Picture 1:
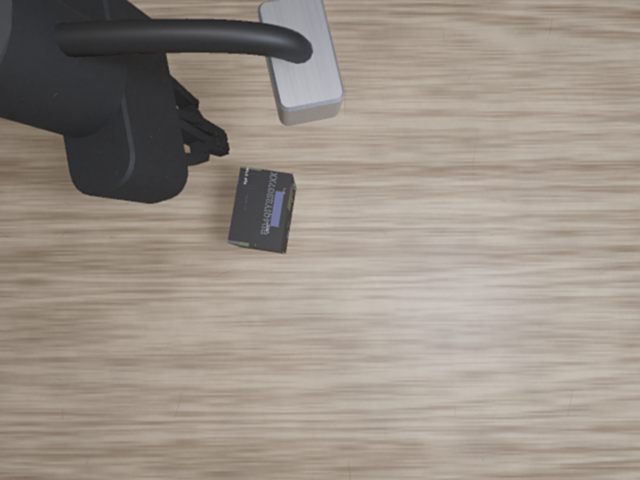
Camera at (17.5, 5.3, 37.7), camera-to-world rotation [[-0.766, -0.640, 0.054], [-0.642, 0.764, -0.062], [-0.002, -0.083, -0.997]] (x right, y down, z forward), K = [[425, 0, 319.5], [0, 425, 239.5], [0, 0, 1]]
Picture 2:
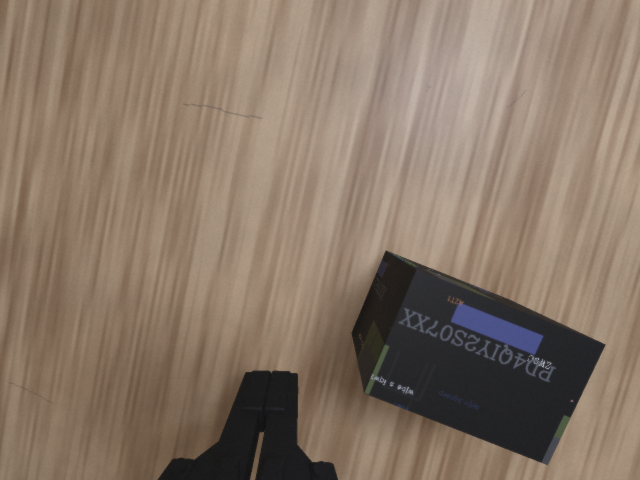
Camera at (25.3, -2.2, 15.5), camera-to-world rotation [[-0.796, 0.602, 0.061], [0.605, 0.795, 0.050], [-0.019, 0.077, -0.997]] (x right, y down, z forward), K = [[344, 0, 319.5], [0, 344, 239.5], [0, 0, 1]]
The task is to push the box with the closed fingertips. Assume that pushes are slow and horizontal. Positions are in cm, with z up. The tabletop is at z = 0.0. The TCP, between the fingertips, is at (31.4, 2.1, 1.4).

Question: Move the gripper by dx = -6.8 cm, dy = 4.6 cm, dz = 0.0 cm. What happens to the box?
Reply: It slides, and turns counterclockwise by about 20° (seen from above).

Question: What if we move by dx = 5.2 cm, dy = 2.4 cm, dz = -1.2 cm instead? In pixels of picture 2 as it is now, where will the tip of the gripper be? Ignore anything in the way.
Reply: (220, 473)

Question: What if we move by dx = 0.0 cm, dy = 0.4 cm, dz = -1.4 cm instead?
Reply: (281, 373)
